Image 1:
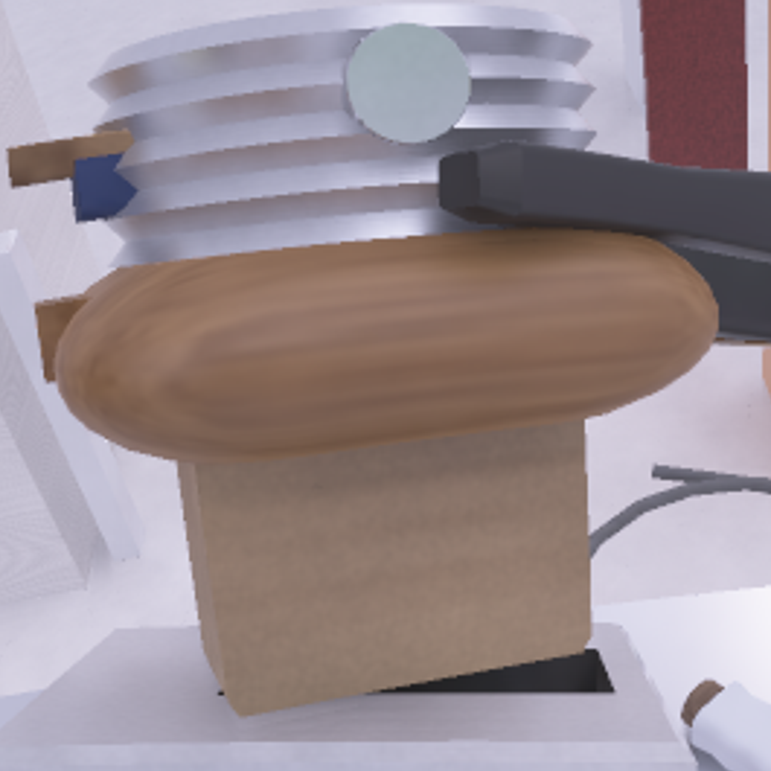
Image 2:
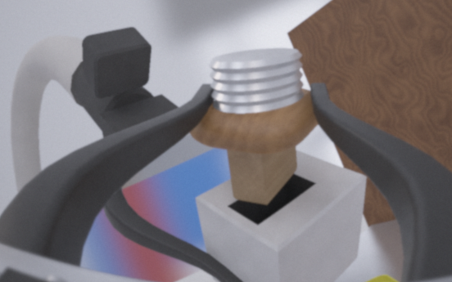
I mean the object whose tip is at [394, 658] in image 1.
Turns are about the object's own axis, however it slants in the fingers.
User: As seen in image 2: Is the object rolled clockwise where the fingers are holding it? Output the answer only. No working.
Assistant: Yes
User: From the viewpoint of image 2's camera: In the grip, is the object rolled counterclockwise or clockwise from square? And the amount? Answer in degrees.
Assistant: Clockwise, 21°
